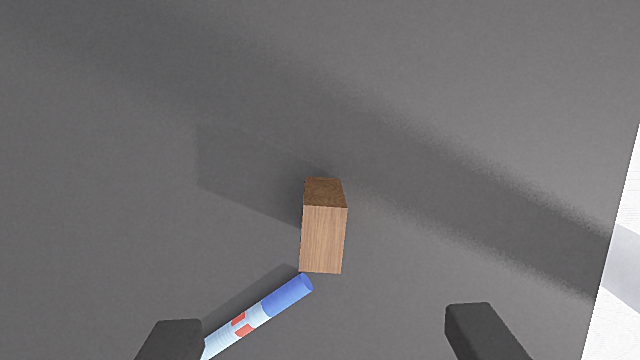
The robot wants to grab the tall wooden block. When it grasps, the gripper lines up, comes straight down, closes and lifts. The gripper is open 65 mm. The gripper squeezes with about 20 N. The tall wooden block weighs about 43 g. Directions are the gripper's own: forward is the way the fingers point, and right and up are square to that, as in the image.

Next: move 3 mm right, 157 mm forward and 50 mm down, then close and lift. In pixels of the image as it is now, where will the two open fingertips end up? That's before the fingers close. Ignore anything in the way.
(279, 242) and (369, 237)

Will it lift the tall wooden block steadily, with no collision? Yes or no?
Yes
